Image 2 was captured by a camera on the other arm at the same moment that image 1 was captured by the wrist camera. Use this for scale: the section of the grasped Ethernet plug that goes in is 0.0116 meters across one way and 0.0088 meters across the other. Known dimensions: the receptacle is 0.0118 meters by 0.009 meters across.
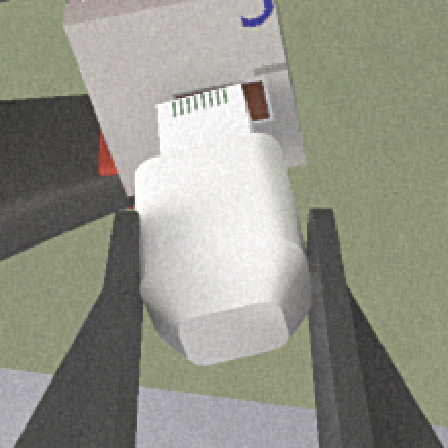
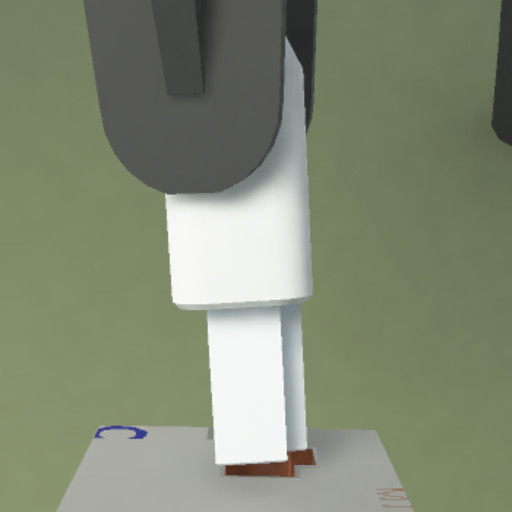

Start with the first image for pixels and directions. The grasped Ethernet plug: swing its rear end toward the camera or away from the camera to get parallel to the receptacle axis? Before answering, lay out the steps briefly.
Leading end at (204, 112)
30 mm back along its center line: (224, 263)
If it were straight, that would be at (216, 277)
The difference has a component of 13.4 px toward the camera
At about 5.86 px/mm, that's 13.4 / 5.86 = 2.3 mm
Its rear end leans asin(2.3 / 30) = 4° that way, so its leading end points away from the camera
Answer: away
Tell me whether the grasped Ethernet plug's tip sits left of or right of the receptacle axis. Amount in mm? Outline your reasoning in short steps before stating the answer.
Leading end at (204, 112), receptacle at (223, 107)
Gap along the axis ≈ 1.8 mm
Pushed straight in, it lands at (204, 104)
Its miss has a component of 19.6 px left
Scale that way ≈ 7.3 px/mm
Offset = 19.6 / 7.3 = 2.7 mm
Answer: 2.7 mm left
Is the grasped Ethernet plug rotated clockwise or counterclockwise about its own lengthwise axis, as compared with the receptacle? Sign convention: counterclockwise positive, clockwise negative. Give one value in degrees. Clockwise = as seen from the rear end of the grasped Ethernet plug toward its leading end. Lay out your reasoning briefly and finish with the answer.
Across its leading end, its midline runs from (163, 123) to (246, 102)
Matched to the receptacle, that would run from (163, 122) to (246, 103)
So it's rolled about 2° counterclockwise
Answer: 2
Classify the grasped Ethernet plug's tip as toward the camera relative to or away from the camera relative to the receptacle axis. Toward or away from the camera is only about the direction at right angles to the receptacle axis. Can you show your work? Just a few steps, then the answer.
The first image: leading end at (204, 112), receptacle at (223, 107)
The second image: leading end at (249, 447), receptacle at (259, 456)
Let g be the gap along the axis, d the offset away from the first image's camera, and s the offset to the right in the first image
s ≈ -2.7 mm
In the first image it looks 0.5 mm out along the axis: 0.63 g + 0.78 d + 0.01 s = 0.5
In the second image it looks 0.8 mm out along the axis: 0.94 g - 0.04 d + 0.33 s = 0.8
Solving: g = 1.8 mm, d = -0.8 mm
Answer: toward
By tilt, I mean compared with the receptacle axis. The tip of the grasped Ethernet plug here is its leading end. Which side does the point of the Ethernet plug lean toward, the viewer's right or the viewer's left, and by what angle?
The viewer's left, 2°
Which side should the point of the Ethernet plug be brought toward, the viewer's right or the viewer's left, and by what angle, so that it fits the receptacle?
The viewer's right, 2°
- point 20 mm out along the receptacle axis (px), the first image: (233, 208)
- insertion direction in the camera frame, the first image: [-0.08, -0.70, 0.71]
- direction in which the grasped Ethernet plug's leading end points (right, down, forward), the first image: [-0.11, -0.64, 0.76]
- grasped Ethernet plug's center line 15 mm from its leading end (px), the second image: (240, 296)
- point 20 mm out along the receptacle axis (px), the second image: (263, 260)
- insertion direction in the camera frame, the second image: [-0.01, 0.98, 0.20]
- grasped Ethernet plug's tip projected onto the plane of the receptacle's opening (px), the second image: (248, 464)
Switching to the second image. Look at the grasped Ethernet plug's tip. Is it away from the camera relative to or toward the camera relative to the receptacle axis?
toward
